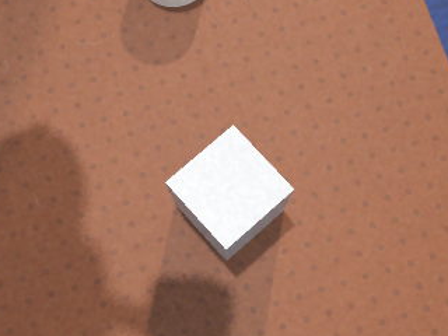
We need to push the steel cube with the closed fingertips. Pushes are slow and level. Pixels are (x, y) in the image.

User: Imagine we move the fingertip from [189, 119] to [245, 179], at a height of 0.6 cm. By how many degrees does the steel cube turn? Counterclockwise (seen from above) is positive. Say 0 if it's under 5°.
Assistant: -16
